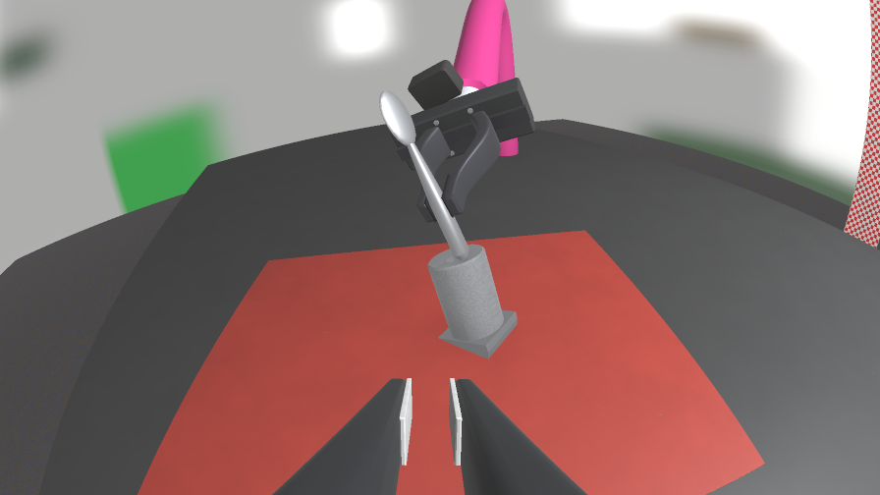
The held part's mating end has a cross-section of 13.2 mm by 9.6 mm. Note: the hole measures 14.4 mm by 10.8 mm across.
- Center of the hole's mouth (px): [454, 258]
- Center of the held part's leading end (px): [463, 257]
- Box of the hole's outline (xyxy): [445, 253, 462, 262]
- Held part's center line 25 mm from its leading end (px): [448, 225]
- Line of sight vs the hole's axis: 71 degrees
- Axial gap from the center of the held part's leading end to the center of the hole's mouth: 0.16 cm
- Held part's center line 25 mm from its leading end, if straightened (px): [453, 223]
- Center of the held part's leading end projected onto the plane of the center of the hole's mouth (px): [464, 259]

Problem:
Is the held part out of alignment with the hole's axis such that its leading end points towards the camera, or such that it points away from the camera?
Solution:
Towards

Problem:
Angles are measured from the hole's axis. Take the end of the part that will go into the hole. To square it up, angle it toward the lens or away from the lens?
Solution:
Away from the lens

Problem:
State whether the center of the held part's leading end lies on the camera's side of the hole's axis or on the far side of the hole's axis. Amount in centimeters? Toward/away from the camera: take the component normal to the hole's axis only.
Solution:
Unclear from this view: probably between 1.50 cm to the camera's side and 0.50 cm to the camera's side. I'd look again from closer, or from another side.

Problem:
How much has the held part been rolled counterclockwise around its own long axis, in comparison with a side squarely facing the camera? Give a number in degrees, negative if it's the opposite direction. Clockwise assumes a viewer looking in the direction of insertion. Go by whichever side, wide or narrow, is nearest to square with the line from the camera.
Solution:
-36

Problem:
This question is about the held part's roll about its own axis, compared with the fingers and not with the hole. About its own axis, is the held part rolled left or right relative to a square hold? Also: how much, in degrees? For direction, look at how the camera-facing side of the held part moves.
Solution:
13 degrees left

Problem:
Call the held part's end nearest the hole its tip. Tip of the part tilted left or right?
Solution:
Right
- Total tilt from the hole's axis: 8 degrees
